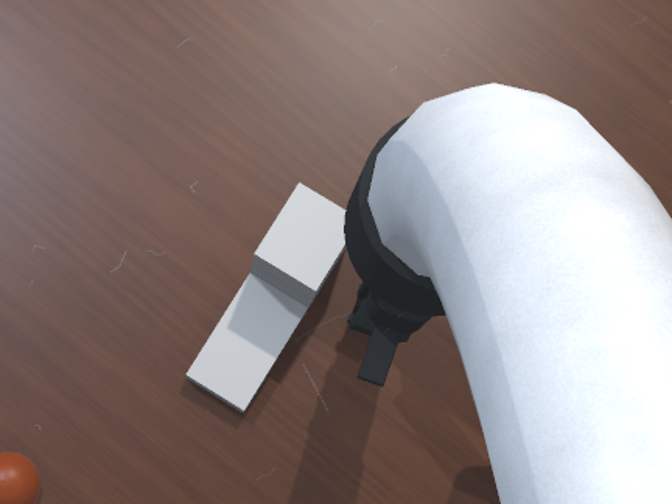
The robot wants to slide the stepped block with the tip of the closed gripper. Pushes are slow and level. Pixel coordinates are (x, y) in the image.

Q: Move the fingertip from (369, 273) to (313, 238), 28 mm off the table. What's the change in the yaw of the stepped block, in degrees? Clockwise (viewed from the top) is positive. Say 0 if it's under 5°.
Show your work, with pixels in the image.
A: In the image, it goes mostly left.
The center of mass is at (288, 272).
The push's line passes above the center of mass.
Pushing left, above the center of mass, turns it counterclockwise.
Answer: -24
